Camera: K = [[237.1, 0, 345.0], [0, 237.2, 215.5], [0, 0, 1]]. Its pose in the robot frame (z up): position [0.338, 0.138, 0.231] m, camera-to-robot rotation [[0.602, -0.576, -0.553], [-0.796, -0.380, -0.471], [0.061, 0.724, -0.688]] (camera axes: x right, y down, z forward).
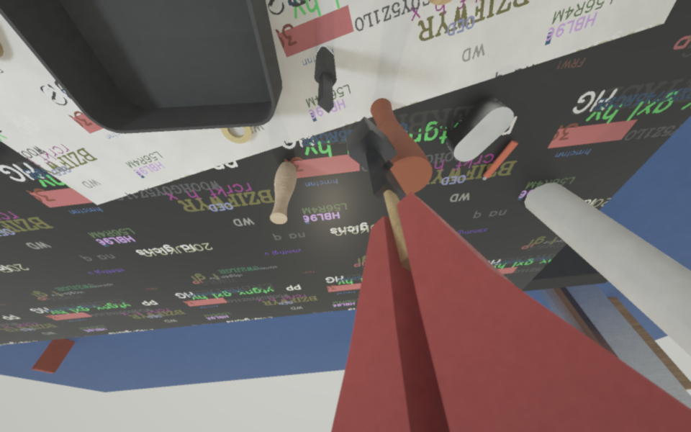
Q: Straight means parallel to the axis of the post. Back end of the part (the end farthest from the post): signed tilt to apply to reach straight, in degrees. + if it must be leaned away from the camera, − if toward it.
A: 8°
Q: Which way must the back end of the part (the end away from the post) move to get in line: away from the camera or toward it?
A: Away from the camera
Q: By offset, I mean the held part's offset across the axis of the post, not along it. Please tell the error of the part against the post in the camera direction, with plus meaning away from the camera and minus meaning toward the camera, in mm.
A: +21.3 mm
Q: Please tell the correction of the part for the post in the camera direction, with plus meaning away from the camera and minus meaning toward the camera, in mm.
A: -21.3 mm
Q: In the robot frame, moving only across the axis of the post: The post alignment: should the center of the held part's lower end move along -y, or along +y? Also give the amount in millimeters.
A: 29.0 mm +y
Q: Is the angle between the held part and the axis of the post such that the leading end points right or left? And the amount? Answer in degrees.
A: 2° left
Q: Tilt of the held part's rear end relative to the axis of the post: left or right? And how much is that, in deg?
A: 2° right
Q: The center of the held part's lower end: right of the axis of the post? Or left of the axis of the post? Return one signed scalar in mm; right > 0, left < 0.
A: +19.7
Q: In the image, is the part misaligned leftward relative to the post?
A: No
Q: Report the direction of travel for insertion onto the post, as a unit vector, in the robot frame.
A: [0.00, 0.00, -1.00]
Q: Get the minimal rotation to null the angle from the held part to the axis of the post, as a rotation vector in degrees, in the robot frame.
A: [4, -7, 0]
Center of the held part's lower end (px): (366, 138)
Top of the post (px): (325, 105)
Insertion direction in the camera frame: [-0.06, -0.72, 0.69]
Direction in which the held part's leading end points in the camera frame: [-0.08, -0.62, 0.78]
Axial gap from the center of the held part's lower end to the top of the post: 2.7 mm
